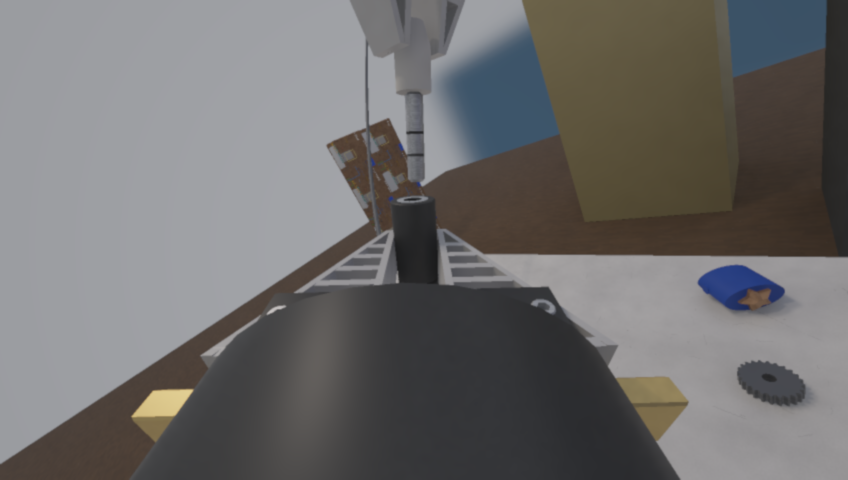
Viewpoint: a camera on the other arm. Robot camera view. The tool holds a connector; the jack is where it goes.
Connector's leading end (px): (416, 181)
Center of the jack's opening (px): (412, 199)
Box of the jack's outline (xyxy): [403, 197, 421, 201]
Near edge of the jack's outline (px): (412, 201)
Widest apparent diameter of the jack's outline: 19 px
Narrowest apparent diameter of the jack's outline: 3 px
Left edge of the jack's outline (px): (403, 200)
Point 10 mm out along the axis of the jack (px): (410, 171)
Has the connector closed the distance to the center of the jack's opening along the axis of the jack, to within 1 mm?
No
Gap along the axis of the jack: 5.9 mm
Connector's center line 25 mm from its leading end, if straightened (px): (411, 108)
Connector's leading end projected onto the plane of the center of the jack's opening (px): (417, 197)
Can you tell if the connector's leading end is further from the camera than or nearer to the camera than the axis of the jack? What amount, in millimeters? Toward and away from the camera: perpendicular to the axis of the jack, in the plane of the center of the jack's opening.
3.9 mm further
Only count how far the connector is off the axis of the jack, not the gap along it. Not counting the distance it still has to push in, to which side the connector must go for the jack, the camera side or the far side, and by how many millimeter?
To the camera side, 3.9 mm.
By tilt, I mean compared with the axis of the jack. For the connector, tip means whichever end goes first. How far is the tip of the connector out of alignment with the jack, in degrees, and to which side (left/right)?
2 degrees, left
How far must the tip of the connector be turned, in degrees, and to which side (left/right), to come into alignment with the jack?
2 degrees, right
